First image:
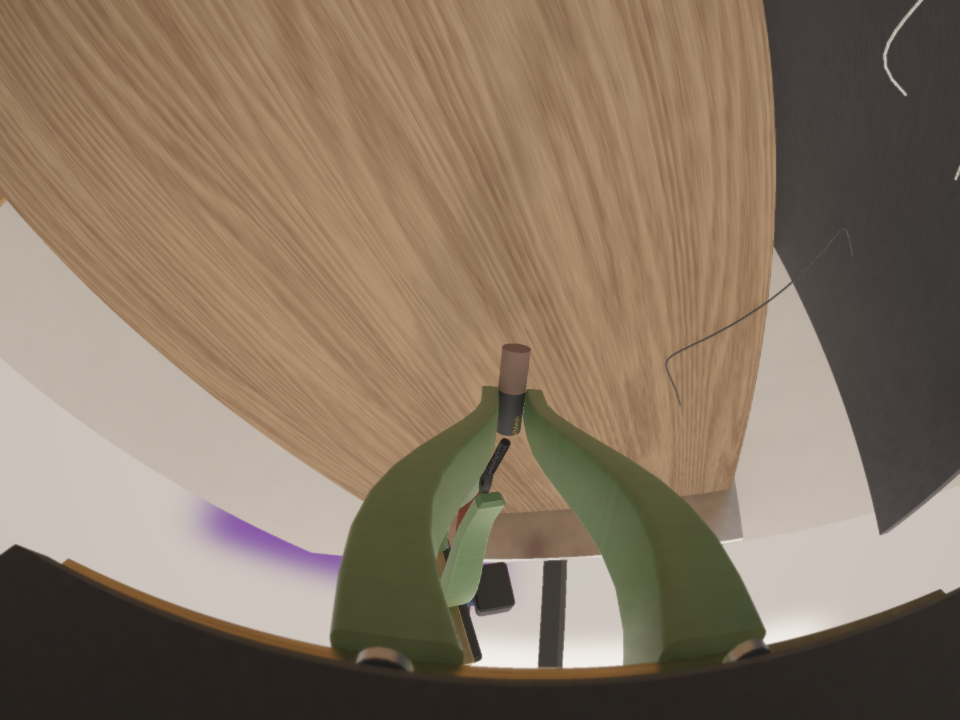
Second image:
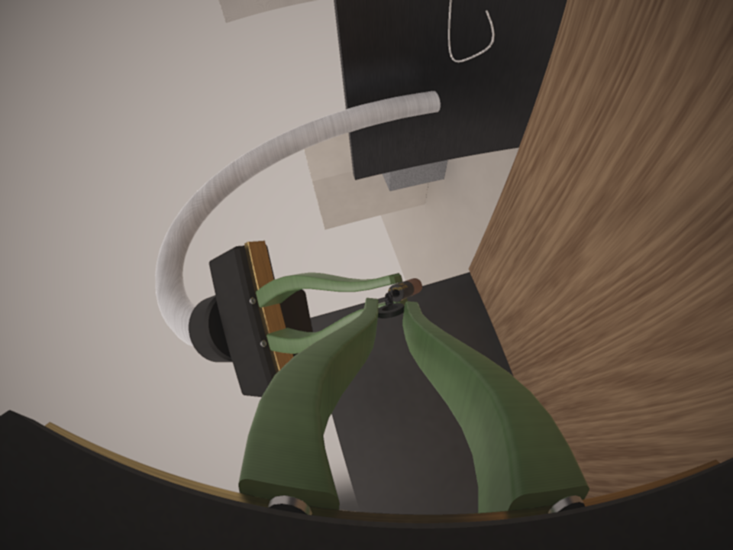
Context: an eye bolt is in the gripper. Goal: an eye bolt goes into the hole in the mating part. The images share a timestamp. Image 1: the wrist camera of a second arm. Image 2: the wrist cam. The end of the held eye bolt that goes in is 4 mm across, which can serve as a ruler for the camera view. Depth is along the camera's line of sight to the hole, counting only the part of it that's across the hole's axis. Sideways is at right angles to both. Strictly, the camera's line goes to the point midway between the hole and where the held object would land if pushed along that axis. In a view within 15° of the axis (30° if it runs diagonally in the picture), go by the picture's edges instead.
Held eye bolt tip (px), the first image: (505, 442)
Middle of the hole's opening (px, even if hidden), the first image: (507, 429)
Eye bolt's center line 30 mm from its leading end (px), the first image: (483, 482)
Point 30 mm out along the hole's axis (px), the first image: (498, 496)
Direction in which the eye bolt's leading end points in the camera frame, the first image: [0.26, -0.69, -0.68]
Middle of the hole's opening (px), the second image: (395, 293)
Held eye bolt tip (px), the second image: (388, 295)
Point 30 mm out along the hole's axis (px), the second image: (370, 303)
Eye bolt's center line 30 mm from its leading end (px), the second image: (390, 313)
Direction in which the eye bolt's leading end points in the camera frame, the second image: [0.03, -0.20, 0.98]
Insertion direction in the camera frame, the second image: [0.46, -0.10, 0.88]
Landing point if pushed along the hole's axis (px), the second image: (391, 294)
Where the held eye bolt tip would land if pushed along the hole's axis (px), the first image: (506, 433)

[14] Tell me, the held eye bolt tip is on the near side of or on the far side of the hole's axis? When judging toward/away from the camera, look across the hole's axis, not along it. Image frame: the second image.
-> Far side

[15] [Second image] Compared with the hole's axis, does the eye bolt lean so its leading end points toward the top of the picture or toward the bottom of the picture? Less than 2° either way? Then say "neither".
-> Up

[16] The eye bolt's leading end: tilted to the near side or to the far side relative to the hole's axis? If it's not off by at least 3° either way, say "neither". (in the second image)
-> Far side

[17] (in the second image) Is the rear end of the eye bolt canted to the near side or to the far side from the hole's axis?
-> Near side

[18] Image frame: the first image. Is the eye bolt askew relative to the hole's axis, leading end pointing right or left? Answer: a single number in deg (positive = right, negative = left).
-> 13.4
